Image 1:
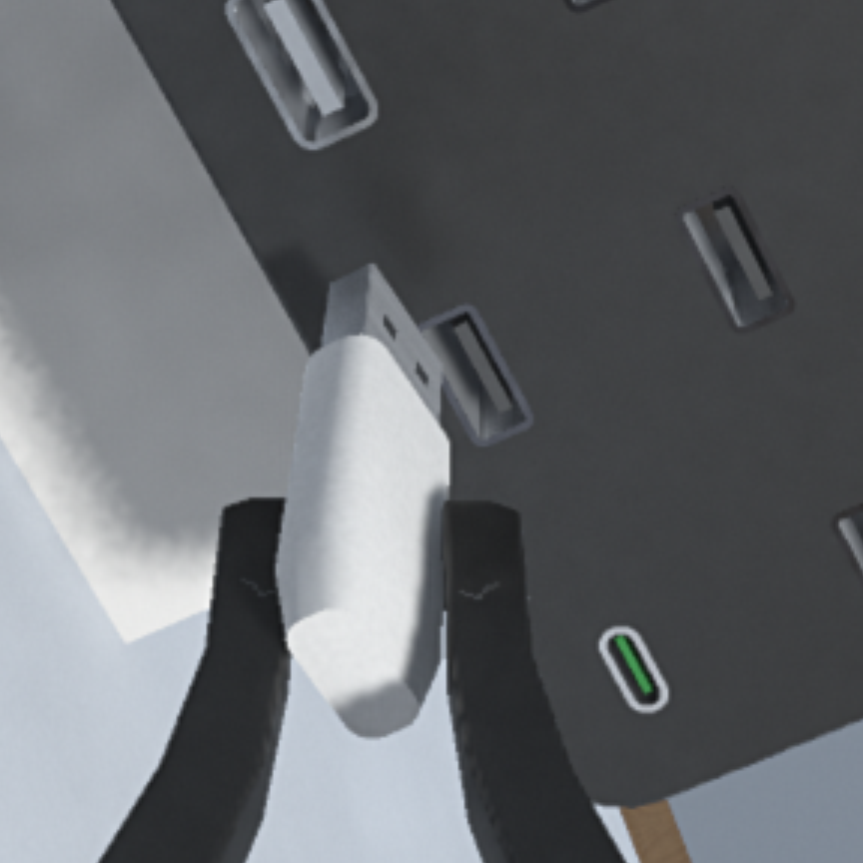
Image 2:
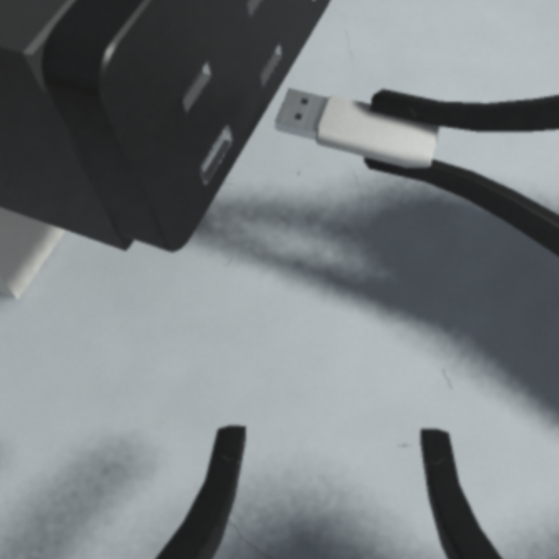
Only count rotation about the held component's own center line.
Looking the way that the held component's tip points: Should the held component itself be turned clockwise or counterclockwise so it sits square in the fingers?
clockwise

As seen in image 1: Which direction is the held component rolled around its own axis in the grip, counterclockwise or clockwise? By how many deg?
counterclockwise, 32°

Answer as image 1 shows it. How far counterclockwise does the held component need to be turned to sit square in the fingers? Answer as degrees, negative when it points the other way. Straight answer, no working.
-32
